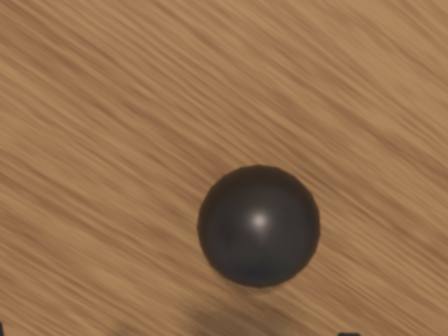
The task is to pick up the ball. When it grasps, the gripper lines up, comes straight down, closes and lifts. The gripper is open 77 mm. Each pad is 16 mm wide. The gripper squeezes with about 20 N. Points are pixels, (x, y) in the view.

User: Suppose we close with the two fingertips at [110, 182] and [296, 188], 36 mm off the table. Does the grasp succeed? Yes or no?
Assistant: No
